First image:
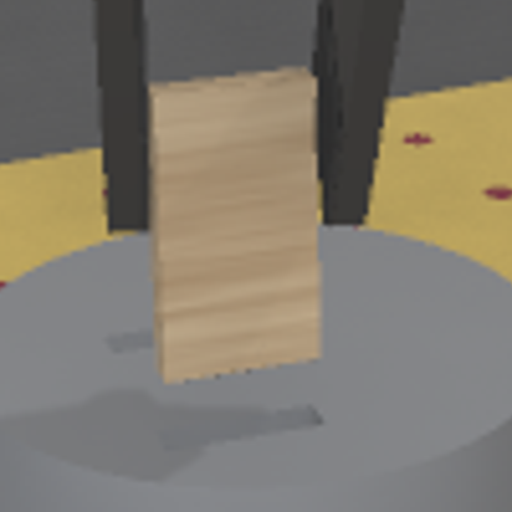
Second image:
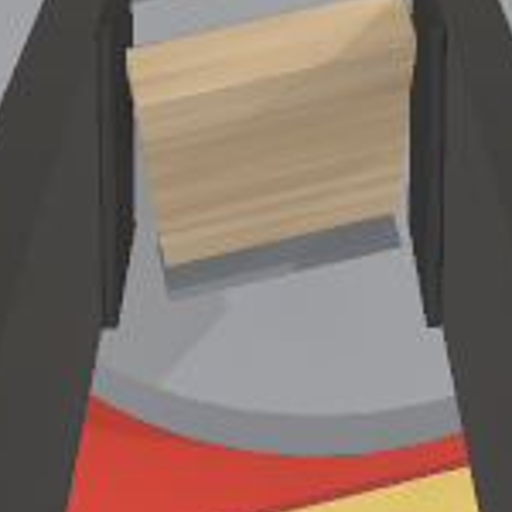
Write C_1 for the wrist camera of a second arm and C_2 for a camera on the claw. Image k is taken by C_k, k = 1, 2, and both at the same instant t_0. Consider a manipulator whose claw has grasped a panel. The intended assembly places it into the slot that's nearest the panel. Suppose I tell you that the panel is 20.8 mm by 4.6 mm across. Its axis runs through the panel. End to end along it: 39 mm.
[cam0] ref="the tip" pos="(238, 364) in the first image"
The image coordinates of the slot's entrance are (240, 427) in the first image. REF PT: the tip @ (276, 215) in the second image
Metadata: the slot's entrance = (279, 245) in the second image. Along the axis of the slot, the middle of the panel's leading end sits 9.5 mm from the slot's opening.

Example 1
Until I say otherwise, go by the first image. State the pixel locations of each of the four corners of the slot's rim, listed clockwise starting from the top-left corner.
(155, 431), (311, 405), (325, 424), (166, 451)
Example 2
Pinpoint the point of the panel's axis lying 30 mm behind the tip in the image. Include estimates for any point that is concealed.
(232, 148)
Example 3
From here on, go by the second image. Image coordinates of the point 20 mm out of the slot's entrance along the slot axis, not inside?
(277, 173)
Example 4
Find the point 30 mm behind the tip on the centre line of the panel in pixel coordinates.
(272, 89)
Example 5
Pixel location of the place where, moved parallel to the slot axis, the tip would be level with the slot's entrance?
(277, 247)
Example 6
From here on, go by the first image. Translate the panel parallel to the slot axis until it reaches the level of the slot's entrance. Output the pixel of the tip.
(239, 428)
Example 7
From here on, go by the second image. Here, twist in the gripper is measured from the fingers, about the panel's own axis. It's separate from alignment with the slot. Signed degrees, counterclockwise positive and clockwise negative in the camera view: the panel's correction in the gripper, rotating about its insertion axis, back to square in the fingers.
-13°
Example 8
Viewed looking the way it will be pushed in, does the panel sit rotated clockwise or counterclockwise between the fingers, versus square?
counterclockwise
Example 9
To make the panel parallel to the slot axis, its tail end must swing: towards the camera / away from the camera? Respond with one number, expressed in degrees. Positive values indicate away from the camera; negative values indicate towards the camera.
0
